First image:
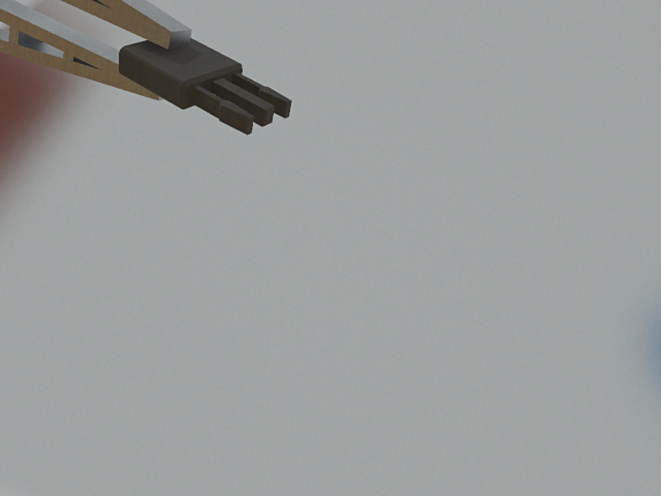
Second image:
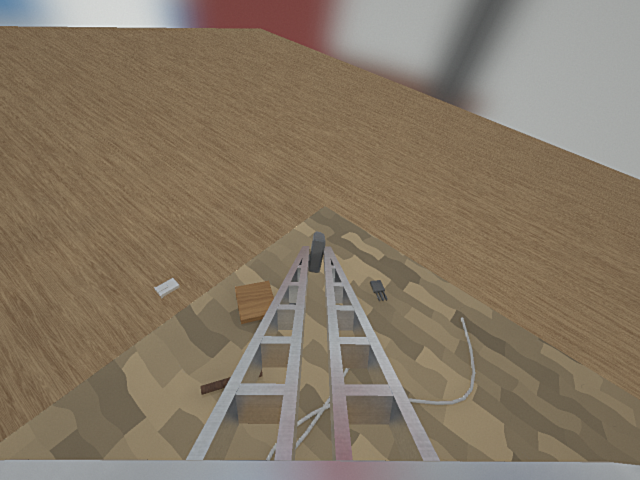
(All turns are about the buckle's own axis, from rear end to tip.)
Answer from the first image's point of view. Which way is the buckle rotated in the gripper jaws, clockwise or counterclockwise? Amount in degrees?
counterclockwise, 10°

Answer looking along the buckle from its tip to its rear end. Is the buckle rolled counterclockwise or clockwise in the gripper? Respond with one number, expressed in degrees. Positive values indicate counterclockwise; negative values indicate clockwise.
10

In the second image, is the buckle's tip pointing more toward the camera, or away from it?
away
